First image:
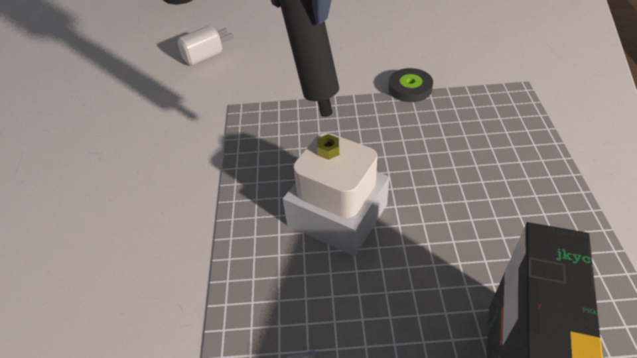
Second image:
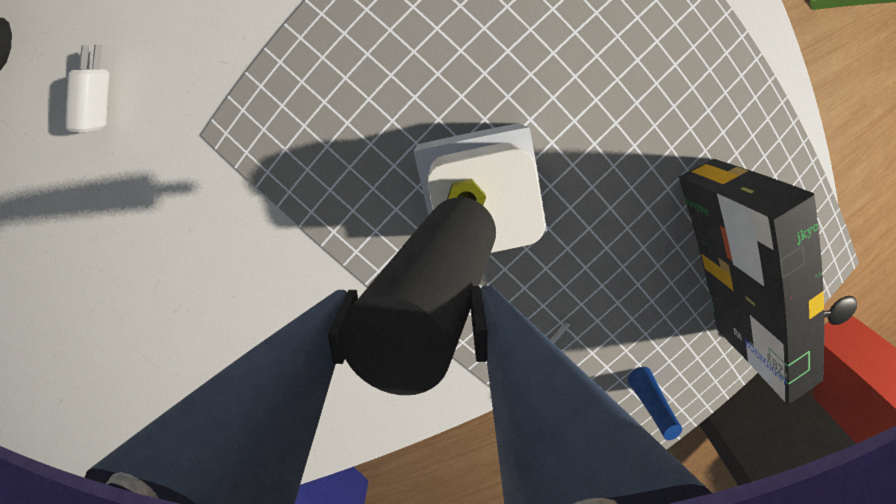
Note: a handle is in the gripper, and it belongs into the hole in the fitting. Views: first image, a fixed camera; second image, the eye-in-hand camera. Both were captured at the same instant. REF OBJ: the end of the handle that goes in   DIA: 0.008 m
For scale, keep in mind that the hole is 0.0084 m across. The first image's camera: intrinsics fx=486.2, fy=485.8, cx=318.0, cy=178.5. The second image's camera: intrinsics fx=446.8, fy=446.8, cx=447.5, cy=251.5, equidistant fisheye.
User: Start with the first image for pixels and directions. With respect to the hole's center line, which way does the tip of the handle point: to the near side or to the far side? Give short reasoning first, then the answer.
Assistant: Tip at [326, 113]
50 mm back along its center line: [308, 39]
If it were straight, that would be at [322, 43]
The difference has a component of 7.0 px to the far side
At about 1.01 px/mm, that's 7.0 / 1.01 = 6.9 mm
Its back end leans asin(6.9 / 50) = 8° that way, so its tip points to the near side
Final answer: near side

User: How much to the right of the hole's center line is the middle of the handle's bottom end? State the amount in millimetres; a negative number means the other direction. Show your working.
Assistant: Tip at [326, 113], hole at [328, 142]
Gap along the axis ≈ 24.6 mm
Pushed straight in, it lands at [328, 142]
Its miss has a component of 0.1 px right
Scale that way ≈ 1.52 px/mm
Offset = 0.1 / 1.52 = 0.1 mm
Final answer: +0.1
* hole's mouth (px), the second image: [466, 201]
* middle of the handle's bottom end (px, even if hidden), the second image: [469, 217]
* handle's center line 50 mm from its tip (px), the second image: [437, 271]
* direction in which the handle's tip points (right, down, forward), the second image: [0.20, -0.34, 0.92]
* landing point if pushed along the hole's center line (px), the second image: [466, 201]

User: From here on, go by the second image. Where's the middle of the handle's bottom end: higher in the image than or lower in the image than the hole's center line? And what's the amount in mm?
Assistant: higher, 0.1 mm
